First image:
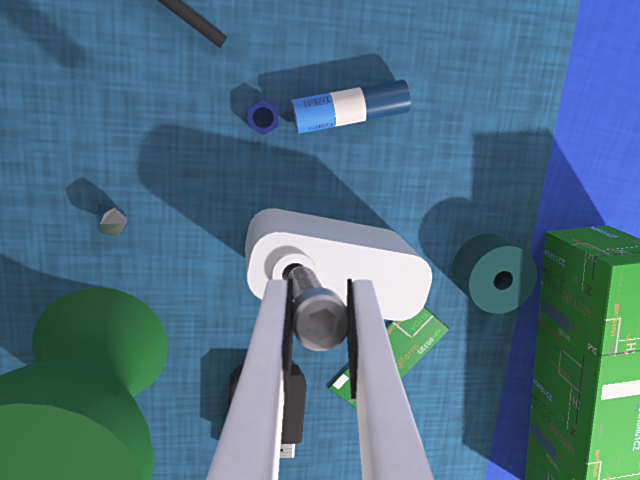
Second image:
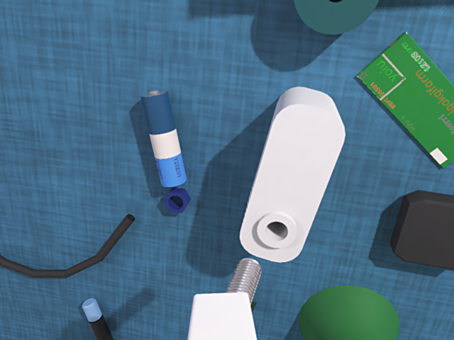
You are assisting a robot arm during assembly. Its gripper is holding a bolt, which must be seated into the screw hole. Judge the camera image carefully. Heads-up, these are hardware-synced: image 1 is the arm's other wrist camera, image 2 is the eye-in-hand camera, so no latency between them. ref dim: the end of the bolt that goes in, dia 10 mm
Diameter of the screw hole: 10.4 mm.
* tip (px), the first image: (301, 279)
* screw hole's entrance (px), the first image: (294, 275)
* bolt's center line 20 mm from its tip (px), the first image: (309, 295)
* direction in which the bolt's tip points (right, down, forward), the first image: [-0.15, -0.18, 0.97]
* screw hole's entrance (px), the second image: (276, 231)
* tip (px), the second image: (249, 268)
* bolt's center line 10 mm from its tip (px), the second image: (243, 284)
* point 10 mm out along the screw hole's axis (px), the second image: (275, 243)
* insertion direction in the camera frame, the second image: [0.17, -0.38, 0.91]
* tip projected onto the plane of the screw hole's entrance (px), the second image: (256, 230)
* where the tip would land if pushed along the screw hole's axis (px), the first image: (292, 253)
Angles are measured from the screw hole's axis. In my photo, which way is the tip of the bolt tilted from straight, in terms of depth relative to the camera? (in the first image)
Away from the camera
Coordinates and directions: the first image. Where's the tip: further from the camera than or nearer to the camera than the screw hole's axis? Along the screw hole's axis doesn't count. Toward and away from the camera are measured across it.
nearer
